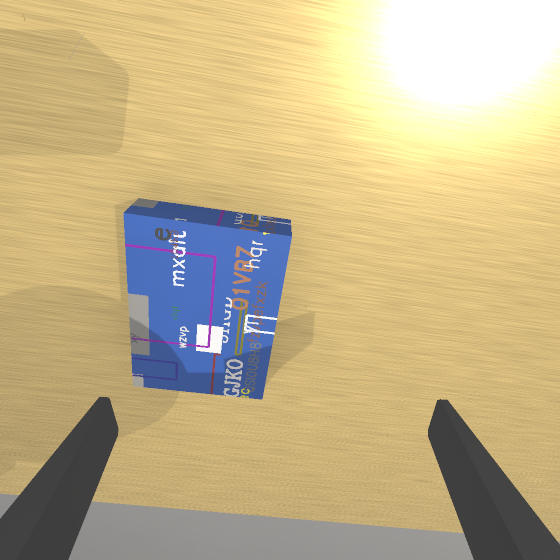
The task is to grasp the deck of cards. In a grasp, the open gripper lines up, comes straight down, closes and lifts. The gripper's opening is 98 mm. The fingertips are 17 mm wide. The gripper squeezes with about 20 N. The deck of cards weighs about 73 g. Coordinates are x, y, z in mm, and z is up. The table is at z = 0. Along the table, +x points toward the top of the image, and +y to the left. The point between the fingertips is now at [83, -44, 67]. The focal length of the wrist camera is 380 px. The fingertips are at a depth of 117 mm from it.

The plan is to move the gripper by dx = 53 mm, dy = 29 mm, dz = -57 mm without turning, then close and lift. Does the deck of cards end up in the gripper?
No

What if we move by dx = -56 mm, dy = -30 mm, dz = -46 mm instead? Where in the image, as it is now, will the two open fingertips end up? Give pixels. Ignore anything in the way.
[236, 416] and [437, 417]

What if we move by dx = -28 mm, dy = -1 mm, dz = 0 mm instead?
[133, 470] and [417, 471]

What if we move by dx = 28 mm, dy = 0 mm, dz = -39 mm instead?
[137, 271] and [409, 274]

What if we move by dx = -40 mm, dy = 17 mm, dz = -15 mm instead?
[106, 452] and [355, 454]

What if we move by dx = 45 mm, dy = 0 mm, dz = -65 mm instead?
[150, 204] and [397, 207]

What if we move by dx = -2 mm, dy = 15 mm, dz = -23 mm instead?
[97, 365] and [367, 367]

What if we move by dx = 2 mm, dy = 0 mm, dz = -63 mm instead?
[165, 297] and [384, 299]
